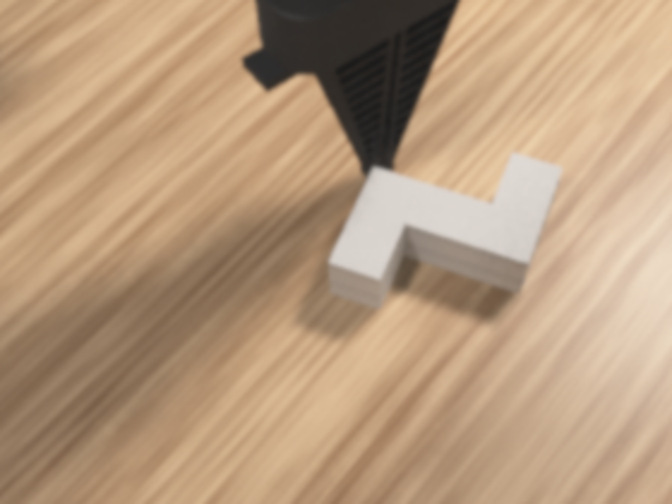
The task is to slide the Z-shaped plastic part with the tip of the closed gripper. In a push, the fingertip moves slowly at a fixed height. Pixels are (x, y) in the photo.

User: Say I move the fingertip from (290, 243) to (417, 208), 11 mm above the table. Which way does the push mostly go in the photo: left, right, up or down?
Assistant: right

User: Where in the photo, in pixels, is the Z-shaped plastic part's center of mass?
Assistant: (446, 230)

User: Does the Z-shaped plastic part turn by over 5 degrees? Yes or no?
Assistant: Yes
